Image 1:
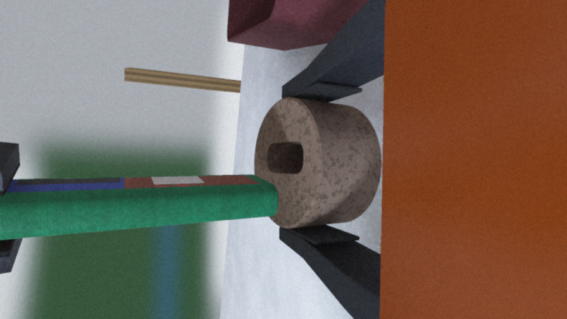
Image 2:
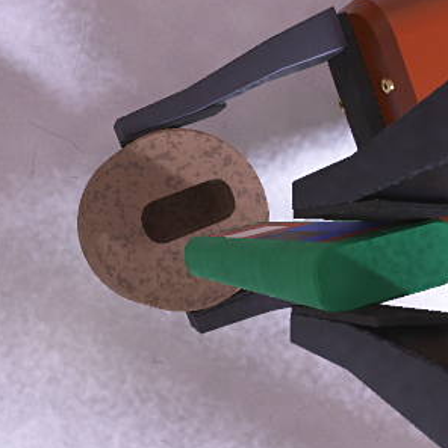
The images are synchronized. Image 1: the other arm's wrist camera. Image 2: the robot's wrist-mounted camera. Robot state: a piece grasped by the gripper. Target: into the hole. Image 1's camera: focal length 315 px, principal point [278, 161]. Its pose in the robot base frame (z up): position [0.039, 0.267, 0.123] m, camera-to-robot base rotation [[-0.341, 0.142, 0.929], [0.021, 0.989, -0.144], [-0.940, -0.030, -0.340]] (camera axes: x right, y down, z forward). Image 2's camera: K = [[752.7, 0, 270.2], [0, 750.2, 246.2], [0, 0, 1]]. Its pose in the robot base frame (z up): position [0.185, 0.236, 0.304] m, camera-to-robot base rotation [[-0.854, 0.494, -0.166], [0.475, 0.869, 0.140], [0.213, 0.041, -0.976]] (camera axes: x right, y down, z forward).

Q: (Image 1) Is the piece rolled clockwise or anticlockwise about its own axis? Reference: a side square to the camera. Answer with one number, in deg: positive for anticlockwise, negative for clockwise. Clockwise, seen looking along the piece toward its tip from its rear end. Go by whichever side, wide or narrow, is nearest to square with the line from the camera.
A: -15

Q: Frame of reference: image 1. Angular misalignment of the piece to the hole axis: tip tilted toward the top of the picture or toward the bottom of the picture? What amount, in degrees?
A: 1° up

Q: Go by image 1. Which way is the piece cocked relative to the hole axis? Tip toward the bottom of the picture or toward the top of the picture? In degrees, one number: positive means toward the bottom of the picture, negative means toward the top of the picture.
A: -1

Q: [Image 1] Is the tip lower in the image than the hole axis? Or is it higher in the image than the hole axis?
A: Lower

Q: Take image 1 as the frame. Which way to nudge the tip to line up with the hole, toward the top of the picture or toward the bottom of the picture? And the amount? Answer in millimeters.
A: 15 mm up

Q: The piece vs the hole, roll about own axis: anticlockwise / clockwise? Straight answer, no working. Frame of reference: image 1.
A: Clockwise

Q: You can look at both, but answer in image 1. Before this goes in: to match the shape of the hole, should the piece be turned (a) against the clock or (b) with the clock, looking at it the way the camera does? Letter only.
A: a

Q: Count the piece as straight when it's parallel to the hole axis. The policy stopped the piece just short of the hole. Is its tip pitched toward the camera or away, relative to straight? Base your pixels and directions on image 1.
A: Its tip is pitched toward the camera.

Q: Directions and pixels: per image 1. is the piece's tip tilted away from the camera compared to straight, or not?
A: no

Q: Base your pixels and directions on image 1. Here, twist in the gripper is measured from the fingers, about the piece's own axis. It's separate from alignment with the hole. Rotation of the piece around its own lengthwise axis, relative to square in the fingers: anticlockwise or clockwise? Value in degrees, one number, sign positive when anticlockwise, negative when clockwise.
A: 15

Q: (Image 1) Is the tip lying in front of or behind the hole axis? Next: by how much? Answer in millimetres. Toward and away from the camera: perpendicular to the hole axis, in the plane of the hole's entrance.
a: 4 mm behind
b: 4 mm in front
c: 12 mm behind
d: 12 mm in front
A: b

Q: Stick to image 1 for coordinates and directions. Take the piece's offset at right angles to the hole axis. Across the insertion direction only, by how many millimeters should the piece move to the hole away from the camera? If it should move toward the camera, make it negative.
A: +4 mm
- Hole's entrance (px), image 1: [283, 157]
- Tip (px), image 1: [262, 193]
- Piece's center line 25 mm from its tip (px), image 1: [198, 196]
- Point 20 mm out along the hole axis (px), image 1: [239, 156]
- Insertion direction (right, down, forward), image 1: [0.87, 0.02, 0.50]
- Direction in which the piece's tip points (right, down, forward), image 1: [0.89, 0.00, 0.45]
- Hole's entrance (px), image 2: [189, 210]
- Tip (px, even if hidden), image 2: [231, 249]
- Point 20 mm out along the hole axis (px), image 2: [208, 206]
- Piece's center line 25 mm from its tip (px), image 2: [258, 251]
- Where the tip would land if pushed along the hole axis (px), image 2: [219, 249]
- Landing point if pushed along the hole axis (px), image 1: [288, 192]

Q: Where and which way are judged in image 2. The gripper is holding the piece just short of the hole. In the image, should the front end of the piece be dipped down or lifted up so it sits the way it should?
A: down
